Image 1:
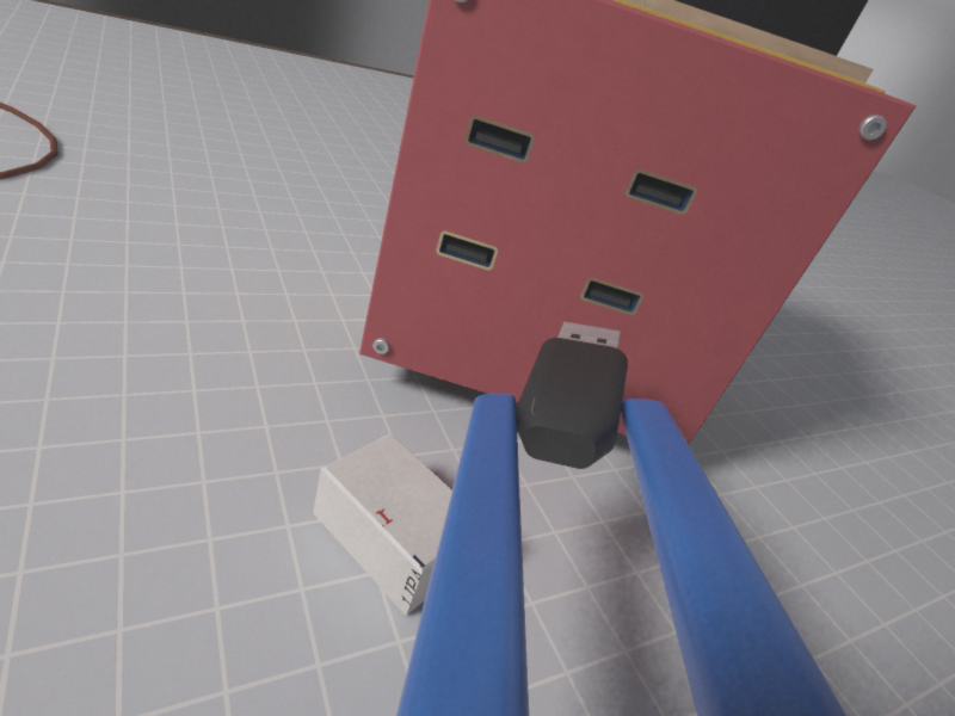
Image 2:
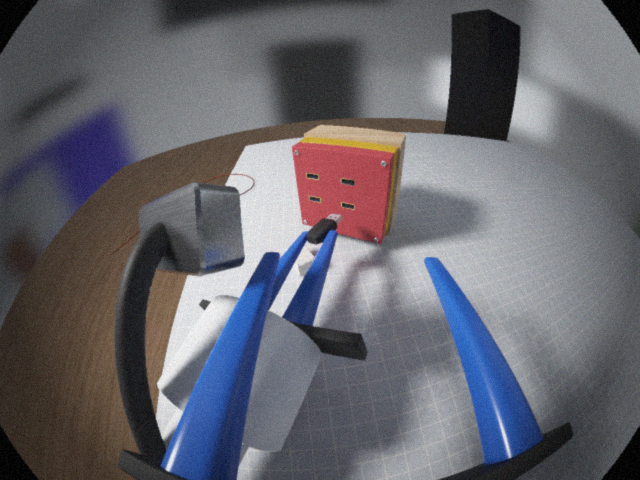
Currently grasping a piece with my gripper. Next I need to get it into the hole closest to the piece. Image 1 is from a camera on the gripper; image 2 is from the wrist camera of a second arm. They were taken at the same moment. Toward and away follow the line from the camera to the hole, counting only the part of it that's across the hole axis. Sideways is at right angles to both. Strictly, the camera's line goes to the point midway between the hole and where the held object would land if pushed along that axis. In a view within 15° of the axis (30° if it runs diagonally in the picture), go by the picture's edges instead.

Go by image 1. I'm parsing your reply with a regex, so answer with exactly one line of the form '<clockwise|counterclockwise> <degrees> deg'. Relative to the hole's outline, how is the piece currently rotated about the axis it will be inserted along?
counterclockwise 14 deg
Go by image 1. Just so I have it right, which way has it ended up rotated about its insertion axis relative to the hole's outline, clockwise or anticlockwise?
Anticlockwise
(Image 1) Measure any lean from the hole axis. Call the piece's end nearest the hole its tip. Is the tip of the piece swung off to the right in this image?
Yes.
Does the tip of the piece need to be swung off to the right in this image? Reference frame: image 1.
No.
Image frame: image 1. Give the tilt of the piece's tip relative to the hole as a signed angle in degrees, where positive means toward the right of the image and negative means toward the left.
+9°
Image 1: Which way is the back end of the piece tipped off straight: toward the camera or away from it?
The back end is tipped toward the camera.
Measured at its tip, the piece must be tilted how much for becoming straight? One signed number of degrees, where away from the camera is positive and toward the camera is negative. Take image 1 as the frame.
-4°
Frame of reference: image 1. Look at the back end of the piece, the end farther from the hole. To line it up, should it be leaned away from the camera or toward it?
Away
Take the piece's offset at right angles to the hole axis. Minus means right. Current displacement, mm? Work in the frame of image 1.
5.4 mm
